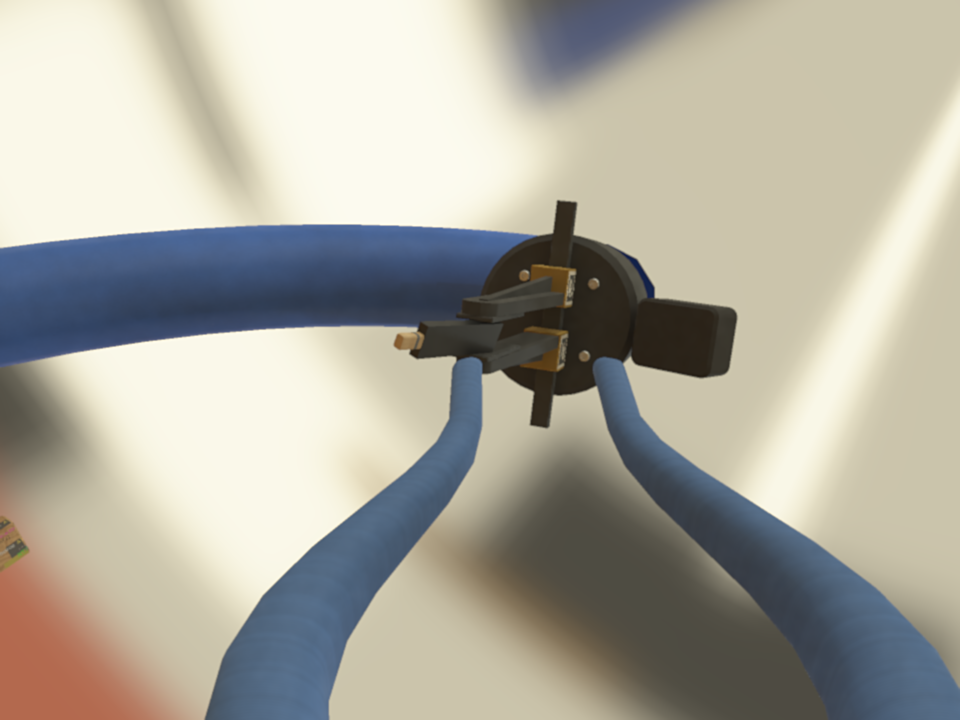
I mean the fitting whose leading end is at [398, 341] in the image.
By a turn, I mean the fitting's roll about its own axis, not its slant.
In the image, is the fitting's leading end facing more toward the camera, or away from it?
toward
